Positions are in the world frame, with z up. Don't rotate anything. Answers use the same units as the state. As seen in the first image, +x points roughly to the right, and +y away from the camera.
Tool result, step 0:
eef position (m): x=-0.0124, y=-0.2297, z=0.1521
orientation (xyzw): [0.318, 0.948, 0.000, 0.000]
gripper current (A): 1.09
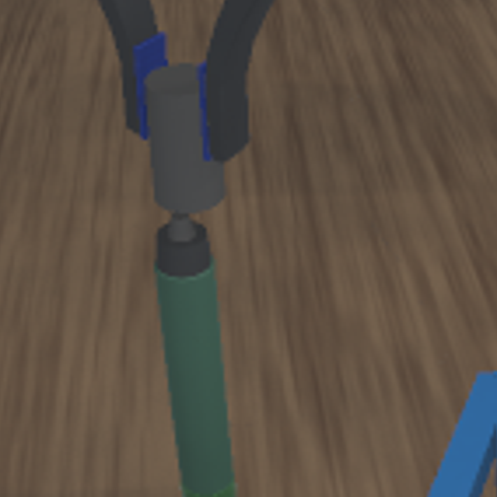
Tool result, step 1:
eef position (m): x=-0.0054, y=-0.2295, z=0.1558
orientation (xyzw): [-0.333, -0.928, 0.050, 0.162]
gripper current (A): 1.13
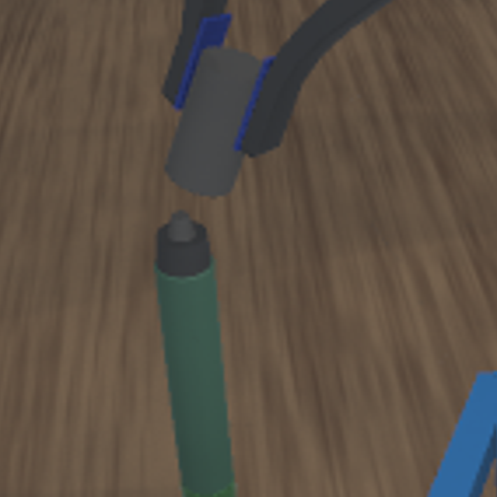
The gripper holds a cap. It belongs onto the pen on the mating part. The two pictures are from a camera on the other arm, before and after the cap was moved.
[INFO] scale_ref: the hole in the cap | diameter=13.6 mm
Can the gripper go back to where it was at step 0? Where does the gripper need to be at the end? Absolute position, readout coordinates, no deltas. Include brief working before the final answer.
Now at x=-0.0054, y=-0.2295, z=0.1558
Move by x=-0.0070, y=-0.0002, z=-0.0037
x: -0.0054 - 0.0070 = -0.0124
y: -0.2295 - 0.0002 = -0.2297
z: 0.1558 - 0.0037 = 0.1521
=> x=-0.0124, y=-0.2297, z=0.1521

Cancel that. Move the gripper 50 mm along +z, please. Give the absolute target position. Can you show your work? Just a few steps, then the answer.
Now at x=-0.0054, y=-0.2295, z=0.1558
Move by x=0.0000, y=0.0000, z=0.0500
x: -0.0054 + 0.0000 = -0.0054
y: -0.2295 + 0.0000 = -0.2295
z: 0.1558 + 0.0500 = 0.2058
=> x=-0.0054, y=-0.2295, z=0.2058
